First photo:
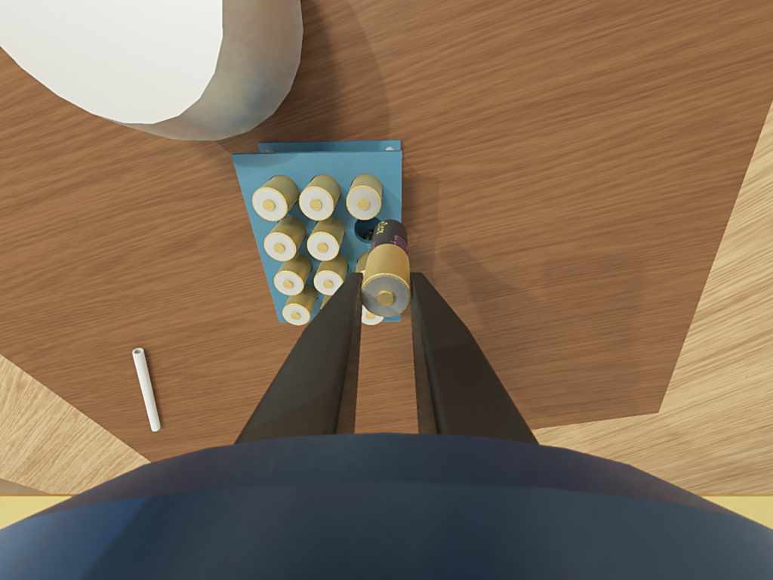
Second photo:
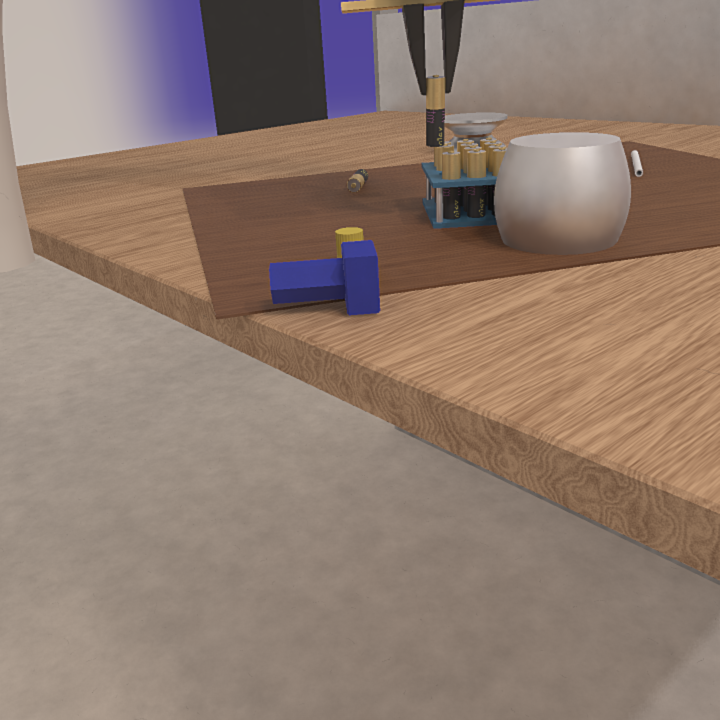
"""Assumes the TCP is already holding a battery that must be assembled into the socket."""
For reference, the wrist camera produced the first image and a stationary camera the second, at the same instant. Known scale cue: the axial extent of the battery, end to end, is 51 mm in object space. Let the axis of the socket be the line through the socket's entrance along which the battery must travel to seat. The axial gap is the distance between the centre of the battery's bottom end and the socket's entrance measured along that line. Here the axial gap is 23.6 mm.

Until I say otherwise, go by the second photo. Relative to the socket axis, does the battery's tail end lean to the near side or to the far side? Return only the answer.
near side
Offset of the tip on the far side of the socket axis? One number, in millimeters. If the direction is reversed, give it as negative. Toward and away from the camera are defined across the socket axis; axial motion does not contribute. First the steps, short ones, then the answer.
The second photo: tip at (435, 145), socket at (448, 173)
The first photo: tip at (390, 235), socket at (368, 229)
Let g be the gap along the axis, d the offset away from the second photo's camera, and s the offset to the right in the second photo
s ≈ -10.0 mm
In the second photo it looks 21.7 mm out along the axis: 0.98 g + 0.18 d = 21.7
In the first photo it looks 0.7 mm out along the axis: 0.4 g + 0.91 d + 0.08 s = 0.7
Solving: g = 23.8 mm, d = -8.8 mm
Answer: -8.8
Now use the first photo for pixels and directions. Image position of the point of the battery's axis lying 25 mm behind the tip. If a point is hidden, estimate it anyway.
(388, 259)
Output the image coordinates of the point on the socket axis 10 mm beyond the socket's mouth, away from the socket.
(367, 238)
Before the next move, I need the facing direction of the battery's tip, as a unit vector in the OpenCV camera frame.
[0.04, -0.50, 0.87]
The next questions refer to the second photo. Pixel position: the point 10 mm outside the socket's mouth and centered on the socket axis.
(448, 160)
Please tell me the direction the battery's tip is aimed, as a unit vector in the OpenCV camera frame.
[0.04, 0.88, 0.48]
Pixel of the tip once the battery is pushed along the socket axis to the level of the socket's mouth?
(435, 175)
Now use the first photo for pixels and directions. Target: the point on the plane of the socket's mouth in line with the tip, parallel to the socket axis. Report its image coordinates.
(390, 215)
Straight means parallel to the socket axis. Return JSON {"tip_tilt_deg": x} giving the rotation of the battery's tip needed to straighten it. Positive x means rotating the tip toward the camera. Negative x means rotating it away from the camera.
{"tip_tilt_deg": 4}
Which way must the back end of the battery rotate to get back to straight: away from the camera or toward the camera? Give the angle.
Away from the camera, 4°
